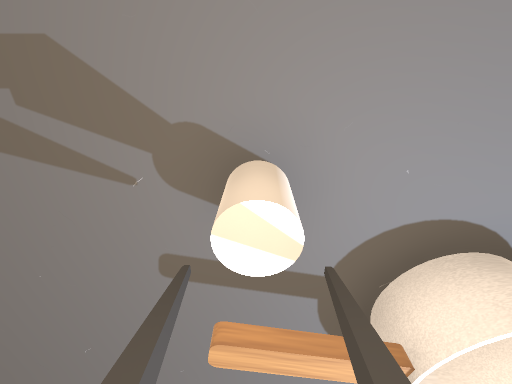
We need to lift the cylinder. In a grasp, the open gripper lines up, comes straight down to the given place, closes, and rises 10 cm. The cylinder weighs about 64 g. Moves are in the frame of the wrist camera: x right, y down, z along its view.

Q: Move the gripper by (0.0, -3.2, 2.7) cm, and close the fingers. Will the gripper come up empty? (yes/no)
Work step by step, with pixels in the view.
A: Open fingertips: (203, 198) and (311, 199)
Their height above the table: 1.7 cm
Way in: clear.
The fingers overlap it by 3.6 cm from their tips.
Width at the pads: 4.1 cm
Once gripped, the pads press on it head-on.
Weight: about 64 g
Center of mass: (257, 211), 0.3 cm horizontally from the middle of where it's gripped
The pads can hold that.
Answer: no

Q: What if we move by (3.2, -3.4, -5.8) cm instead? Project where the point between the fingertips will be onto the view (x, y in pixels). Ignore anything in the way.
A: (411, 199)

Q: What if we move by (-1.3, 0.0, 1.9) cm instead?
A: (233, 257)

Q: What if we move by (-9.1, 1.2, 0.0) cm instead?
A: (60, 295)

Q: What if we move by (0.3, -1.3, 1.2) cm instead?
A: (263, 236)

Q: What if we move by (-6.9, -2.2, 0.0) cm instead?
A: (109, 221)
